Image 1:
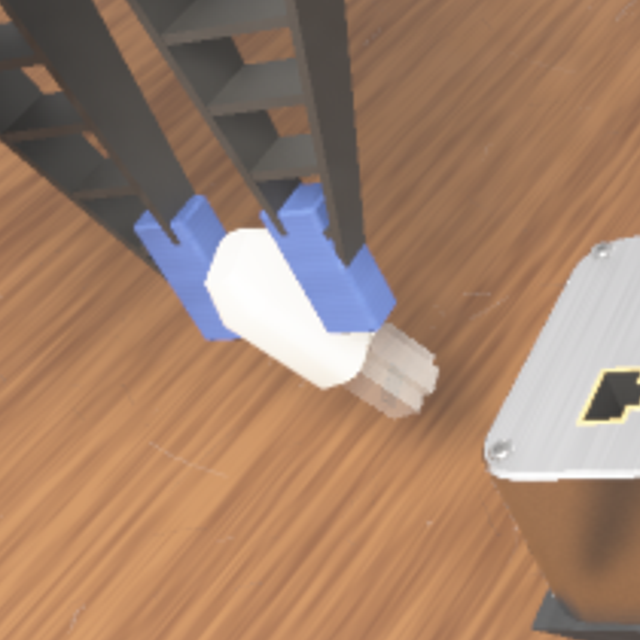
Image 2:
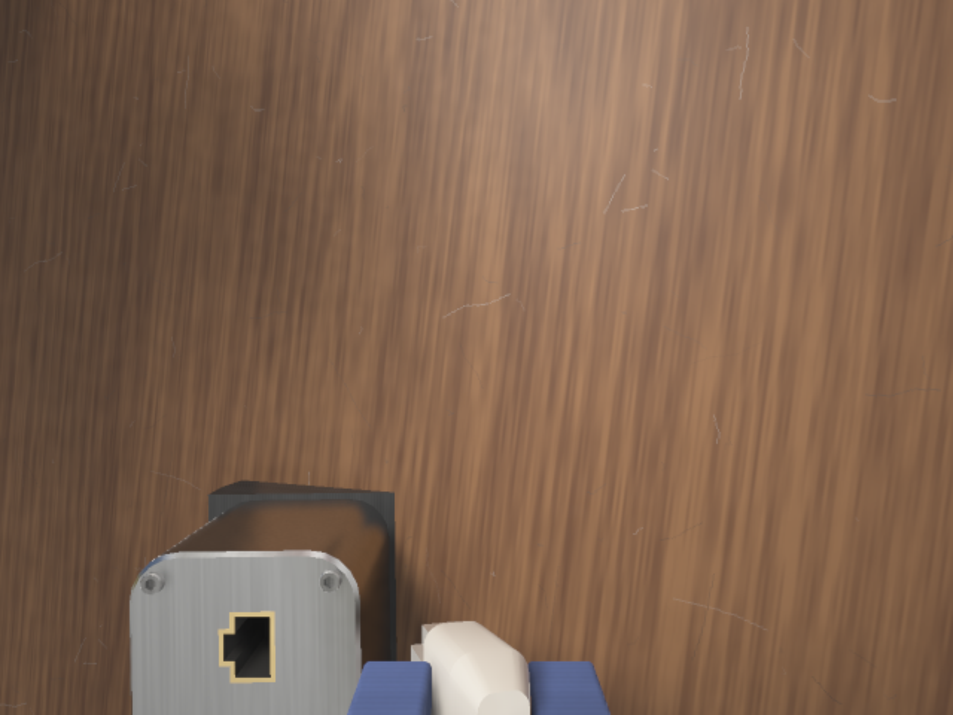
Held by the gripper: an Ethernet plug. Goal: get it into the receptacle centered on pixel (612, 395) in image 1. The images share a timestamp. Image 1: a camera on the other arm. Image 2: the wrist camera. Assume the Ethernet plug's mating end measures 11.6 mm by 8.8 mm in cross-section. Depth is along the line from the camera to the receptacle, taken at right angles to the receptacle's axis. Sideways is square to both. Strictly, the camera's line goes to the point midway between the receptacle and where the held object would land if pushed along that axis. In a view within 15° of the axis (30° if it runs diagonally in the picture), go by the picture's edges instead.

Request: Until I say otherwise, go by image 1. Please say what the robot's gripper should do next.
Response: Tilt the Ethernet plug's tail end 22° right and 3° farther from the camera, pivoting on its tip. Move the Ethernet plug 29.4 mm right and 22.8 mm closer to the camera. Then push it straight in.
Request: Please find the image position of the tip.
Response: x=414, y=387
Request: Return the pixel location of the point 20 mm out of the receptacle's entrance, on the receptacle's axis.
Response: x=571, y=301
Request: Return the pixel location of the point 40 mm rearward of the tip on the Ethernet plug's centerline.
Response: x=232, y=262
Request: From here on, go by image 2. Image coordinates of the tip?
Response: x=439, y=656
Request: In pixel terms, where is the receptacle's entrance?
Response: x=252, y=647
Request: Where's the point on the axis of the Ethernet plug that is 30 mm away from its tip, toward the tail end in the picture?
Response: x=480, y=708
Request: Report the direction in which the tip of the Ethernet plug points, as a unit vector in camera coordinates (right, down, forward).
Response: [-0.26, 0.28, 0.92]
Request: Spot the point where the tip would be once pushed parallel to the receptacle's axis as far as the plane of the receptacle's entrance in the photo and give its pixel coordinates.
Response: x=440, y=646
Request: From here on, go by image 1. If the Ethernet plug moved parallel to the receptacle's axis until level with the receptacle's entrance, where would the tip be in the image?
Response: x=422, y=402
